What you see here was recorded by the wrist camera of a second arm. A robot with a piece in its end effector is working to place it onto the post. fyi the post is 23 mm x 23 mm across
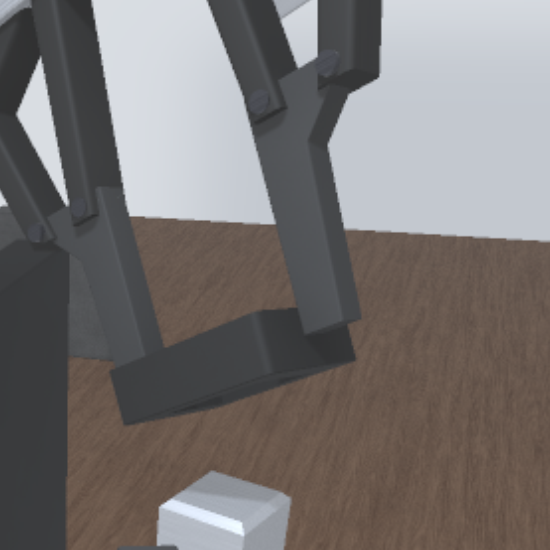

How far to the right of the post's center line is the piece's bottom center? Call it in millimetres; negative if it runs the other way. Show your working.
Bottom at [239, 393], post at [226, 495]
Gap along the axis ≈ 25.3 mm
Pushed straight on, it lands at [228, 491]
Its miss has a component of 1.9 px right
Scale that way ≈ 4.21 px/mm
Offset = 1.9 / 4.21 = 0.5 mm
So: +0.5
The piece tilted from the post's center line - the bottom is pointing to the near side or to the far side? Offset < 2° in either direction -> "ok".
near side
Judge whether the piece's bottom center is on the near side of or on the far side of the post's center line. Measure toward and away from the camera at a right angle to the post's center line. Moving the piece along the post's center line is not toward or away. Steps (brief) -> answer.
Bottom at [239, 393], post at [226, 495]
Gap along the axis ≈ 25.3 mm
Pushed straight on, it lands at [228, 491]
Its miss has a component of 4.1 px to the far side
Scale that way ≈ 1.9 px/mm
Offset = 4.1 / 1.9 = 2.2 mm
So: far side
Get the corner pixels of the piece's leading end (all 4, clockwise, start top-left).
[120, 427], [272, 373], [359, 359], [213, 409]
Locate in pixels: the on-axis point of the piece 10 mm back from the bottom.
[228, 351]
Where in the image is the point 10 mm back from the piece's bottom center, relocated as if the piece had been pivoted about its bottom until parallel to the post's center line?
[244, 351]
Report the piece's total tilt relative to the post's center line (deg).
33°
